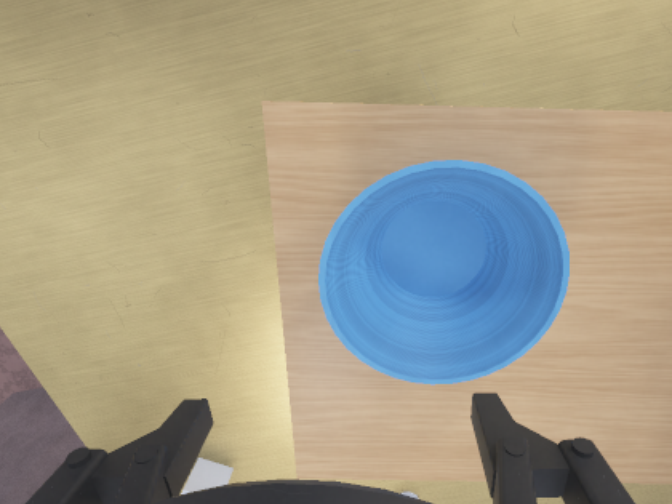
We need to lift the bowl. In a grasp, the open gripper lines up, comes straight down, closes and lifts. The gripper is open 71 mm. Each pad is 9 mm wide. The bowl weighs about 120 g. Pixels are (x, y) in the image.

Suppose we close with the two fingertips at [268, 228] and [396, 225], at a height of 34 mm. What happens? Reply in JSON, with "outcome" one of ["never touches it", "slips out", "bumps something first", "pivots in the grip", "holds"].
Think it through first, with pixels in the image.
Way in: clear.
The fingers overlap it by 19 mm from their tips.
Width at the pads: 19 mm
Once gripped, the pads press on it about 25° from head-on.
Weight: about 120 g
Center of mass: [437, 263], 60 mm horizontally from the middle of where it's gripped
That's more twist than the pads can resist.
Answer: {"outcome": "pivots in the grip"}
